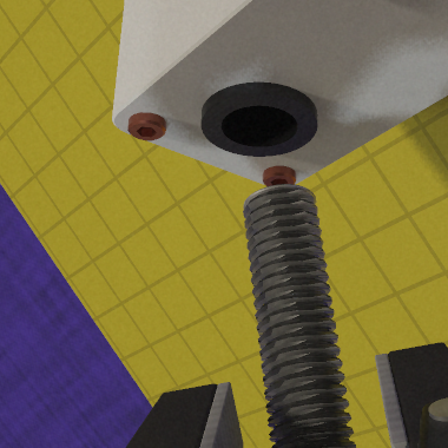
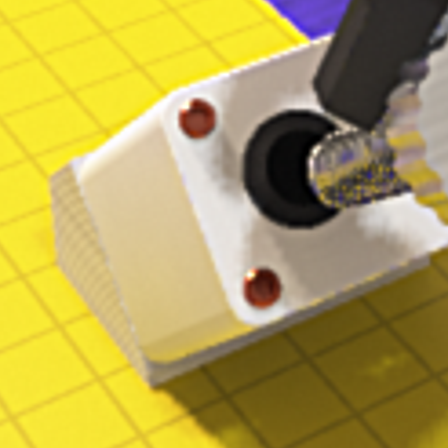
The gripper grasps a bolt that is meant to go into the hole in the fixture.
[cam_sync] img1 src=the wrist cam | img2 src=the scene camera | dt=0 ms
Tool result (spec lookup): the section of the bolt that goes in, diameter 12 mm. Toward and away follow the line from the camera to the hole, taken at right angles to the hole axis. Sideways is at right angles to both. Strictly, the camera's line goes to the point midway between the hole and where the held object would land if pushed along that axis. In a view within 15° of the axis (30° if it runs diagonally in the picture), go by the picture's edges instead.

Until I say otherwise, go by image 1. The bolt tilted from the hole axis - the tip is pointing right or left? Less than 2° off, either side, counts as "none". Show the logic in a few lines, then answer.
Tip at [279, 200]
30 mm back along its center line: [304, 386]
If it were straight, that would be at [281, 388]
The difference has a component of 23.2 px right
At about 7.06 px/mm, that's 23.2 / 7.06 = 3.3 mm
Its rear end leans asin(3.3 / 30) = 6° that way, so its tip points left
Final answer: left

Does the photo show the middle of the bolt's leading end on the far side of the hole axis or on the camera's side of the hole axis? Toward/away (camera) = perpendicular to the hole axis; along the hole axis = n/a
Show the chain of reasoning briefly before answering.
Image 1: tip at [279, 200], hole at [259, 127]
Image 2: tip at [341, 171], hole at [302, 167]
Let g be the gap along the axis, d the offset away from image 1's camera, and s the offset to the right in image 1
s ≈ 3.1 mm
In image 1 it looks 11.8 mm out along the axis: 0.84 g + 0.54 d - 0.01 s = 11.8
In image 2 it looks 5.1 mm out along the axis: 0.39 g - 0.78 d + 0.49 s = 5.1
Solving: g = 12.9 mm, d = 1.9 mm
Final answer: far side

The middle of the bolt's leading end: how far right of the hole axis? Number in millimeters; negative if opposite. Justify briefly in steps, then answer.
Tip at [279, 200], hole at [259, 127]
Gap along the axis ≈ 12.9 mm
Pushed straight in, it lands at [278, 132]
Its miss has a component of 18.5 px right
Scale that way ≈ 6.02 px/mm
Offset = 18.5 / 6.02 = 3.1 mm
Final answer: 3.1
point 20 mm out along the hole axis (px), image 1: [259, 237]
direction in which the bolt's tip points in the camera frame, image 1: [-0.16, -0.86, 0.49]
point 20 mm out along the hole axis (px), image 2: [346, 142]
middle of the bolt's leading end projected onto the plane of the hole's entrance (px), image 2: [313, 186]
